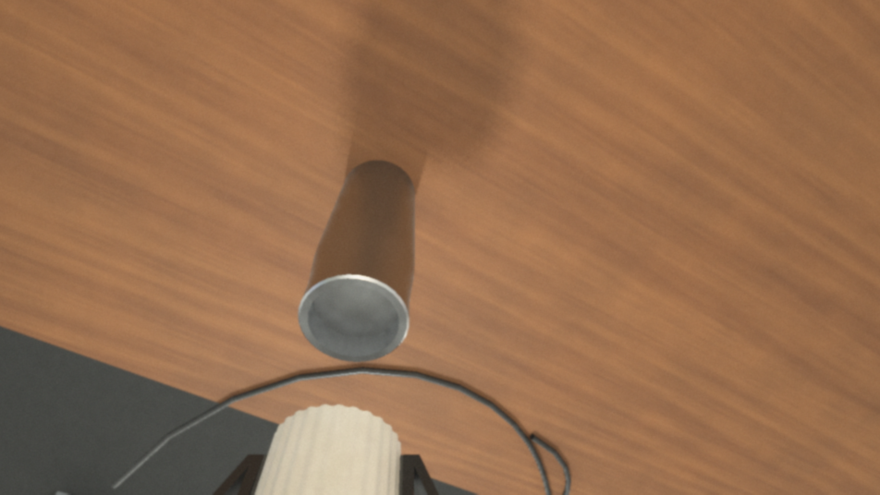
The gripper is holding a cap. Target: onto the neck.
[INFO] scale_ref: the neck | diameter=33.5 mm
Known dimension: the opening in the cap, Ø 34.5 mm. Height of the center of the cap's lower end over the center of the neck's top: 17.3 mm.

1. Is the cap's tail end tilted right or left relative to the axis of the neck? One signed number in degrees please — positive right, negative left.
0

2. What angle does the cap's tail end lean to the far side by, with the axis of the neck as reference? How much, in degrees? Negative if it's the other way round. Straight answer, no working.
0

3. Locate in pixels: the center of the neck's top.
(353, 322)

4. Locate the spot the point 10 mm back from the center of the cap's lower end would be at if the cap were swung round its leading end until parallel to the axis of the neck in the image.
(331, 481)

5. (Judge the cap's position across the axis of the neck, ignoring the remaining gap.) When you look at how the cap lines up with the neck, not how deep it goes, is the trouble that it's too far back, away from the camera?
Yes

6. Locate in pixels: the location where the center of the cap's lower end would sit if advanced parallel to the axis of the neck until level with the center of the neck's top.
(346, 400)

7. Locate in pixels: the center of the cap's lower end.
(337, 448)

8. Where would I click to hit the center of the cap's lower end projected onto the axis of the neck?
(344, 366)

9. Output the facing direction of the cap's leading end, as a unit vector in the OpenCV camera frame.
[0.00, -0.46, 0.89]

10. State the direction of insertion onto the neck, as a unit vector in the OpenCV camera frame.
[0.00, -0.46, 0.89]
